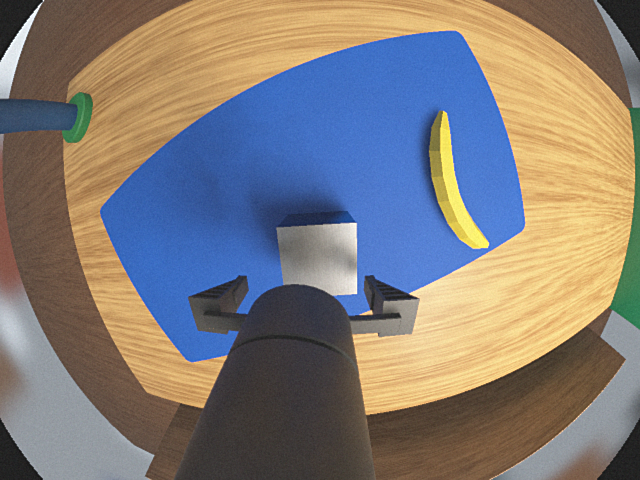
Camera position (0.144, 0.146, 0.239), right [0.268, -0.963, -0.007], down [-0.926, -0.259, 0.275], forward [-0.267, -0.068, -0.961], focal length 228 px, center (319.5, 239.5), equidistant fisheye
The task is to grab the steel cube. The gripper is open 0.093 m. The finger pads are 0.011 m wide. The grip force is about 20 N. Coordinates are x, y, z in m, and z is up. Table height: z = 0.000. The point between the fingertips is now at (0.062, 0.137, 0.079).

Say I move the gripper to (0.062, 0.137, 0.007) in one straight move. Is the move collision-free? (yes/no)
no
